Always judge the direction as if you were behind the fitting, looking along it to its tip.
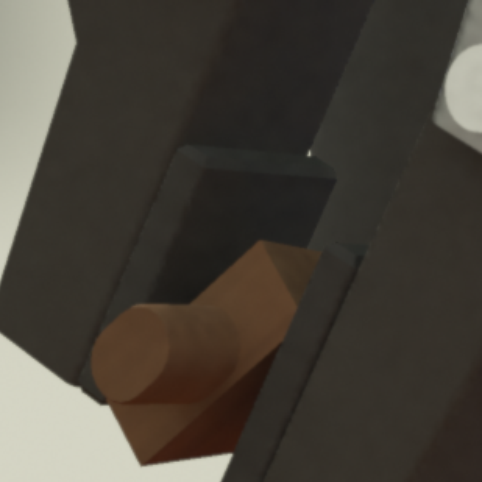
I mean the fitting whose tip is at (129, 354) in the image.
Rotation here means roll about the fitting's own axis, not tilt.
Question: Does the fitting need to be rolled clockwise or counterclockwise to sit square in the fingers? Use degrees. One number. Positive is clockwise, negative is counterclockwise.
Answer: 26
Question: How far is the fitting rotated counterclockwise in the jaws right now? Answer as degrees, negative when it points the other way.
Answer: 26
